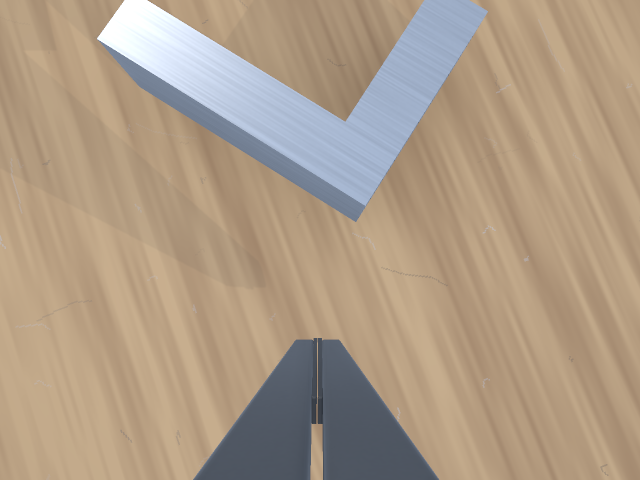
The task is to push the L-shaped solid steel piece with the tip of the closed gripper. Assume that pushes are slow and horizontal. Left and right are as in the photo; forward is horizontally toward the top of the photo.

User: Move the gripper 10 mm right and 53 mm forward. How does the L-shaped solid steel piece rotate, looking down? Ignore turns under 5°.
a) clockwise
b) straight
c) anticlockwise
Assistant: c

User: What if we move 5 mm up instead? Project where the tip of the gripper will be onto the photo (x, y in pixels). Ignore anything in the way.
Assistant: (317, 350)
